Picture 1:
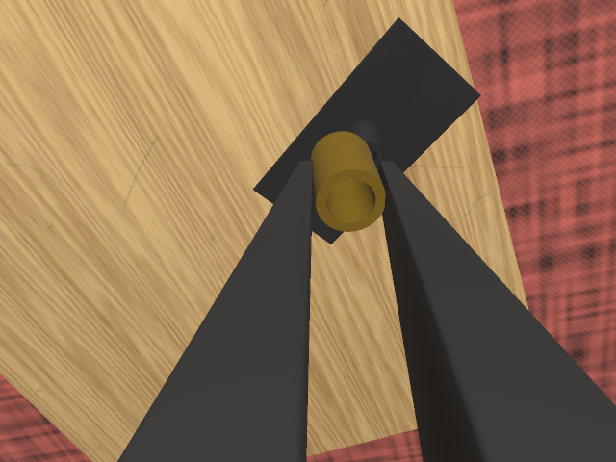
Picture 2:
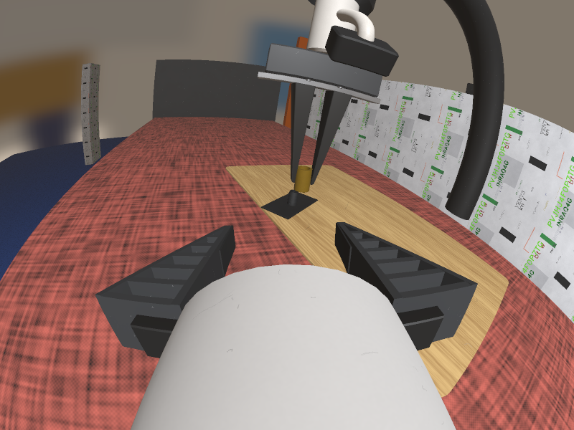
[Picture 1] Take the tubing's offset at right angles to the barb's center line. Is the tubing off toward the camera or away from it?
toward
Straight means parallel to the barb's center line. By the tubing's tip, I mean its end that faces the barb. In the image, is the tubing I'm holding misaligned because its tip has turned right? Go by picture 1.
No
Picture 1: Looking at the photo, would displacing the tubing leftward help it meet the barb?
No
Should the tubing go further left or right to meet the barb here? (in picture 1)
right
